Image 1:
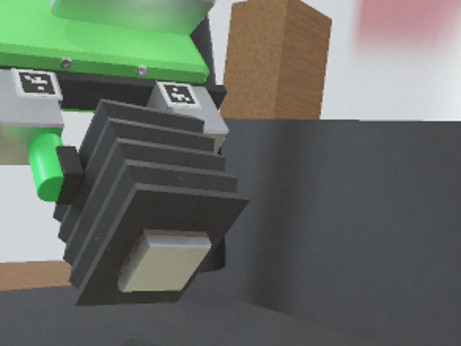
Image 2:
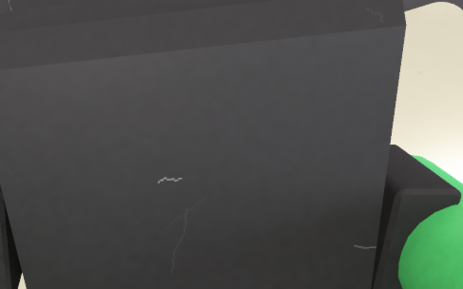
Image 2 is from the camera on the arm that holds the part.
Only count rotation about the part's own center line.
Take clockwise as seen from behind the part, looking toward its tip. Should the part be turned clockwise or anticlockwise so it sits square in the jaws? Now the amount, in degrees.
7° clockwise
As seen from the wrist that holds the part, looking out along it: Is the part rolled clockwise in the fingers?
No
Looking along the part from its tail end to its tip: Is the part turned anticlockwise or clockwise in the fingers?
Anticlockwise
